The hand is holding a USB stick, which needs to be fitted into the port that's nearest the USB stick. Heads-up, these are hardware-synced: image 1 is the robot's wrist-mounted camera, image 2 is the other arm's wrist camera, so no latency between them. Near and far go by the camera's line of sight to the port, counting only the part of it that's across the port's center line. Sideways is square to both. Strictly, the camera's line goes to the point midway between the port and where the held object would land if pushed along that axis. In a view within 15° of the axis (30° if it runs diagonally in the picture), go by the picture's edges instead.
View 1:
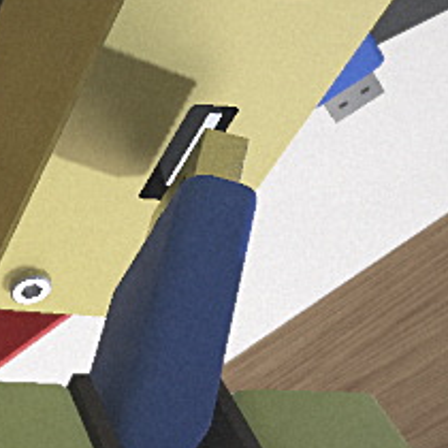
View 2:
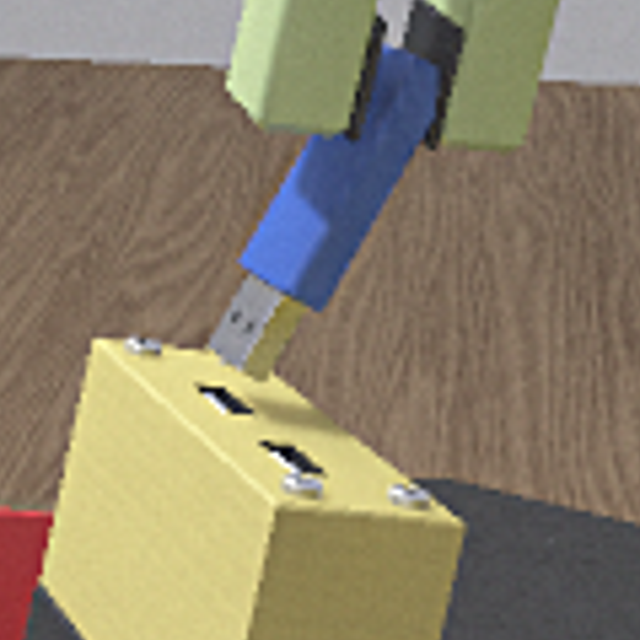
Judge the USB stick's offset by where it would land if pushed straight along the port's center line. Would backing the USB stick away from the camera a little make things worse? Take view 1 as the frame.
No
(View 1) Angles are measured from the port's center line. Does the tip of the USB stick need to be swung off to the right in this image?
No.
